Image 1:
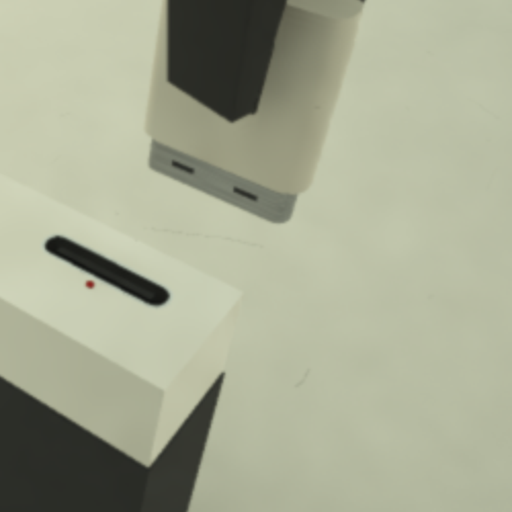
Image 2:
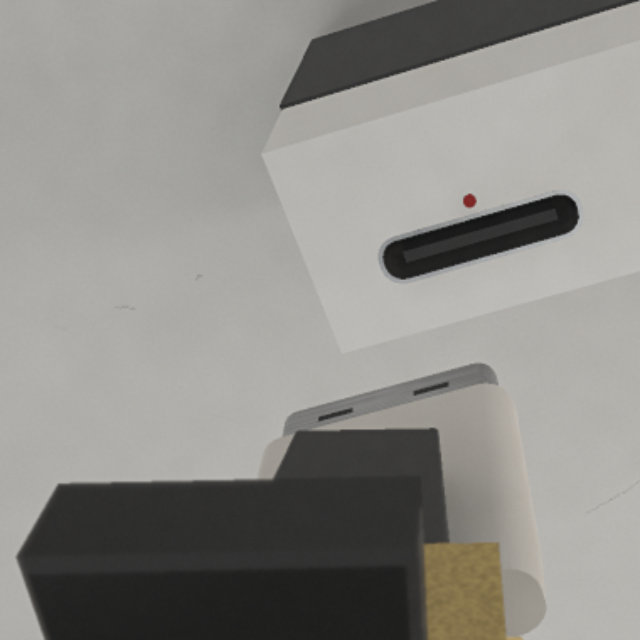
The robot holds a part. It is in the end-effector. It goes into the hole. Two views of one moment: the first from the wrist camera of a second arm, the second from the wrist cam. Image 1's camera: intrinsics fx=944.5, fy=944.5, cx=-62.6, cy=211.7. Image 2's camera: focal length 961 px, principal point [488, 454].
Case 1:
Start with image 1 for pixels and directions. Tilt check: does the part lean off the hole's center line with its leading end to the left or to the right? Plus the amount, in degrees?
0 degrees
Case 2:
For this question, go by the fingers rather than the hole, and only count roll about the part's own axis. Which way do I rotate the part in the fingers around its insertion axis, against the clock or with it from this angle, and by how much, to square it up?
With the clock, 15°
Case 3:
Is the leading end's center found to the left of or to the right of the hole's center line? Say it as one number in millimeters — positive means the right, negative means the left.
19.8
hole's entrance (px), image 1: [105, 269]
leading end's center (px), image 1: [217, 188]
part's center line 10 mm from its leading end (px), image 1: [226, 148]
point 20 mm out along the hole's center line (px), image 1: [113, 200]
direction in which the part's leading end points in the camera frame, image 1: [0.03, 0.75, 0.66]
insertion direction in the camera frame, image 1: [0.03, 0.75, 0.66]
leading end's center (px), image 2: [390, 404]
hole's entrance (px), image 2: [480, 237]
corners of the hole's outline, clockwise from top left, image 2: [378, 245], [573, 189], [582, 229], [391, 283]
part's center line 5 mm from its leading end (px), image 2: [390, 423]
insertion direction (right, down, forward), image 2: [-0.06, -0.55, 0.84]
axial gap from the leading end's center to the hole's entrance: 25.5 mm
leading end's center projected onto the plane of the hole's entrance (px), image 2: [394, 325]
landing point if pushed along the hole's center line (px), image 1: [197, 278]
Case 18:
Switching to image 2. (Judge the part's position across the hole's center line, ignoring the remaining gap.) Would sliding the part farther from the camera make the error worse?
Yes
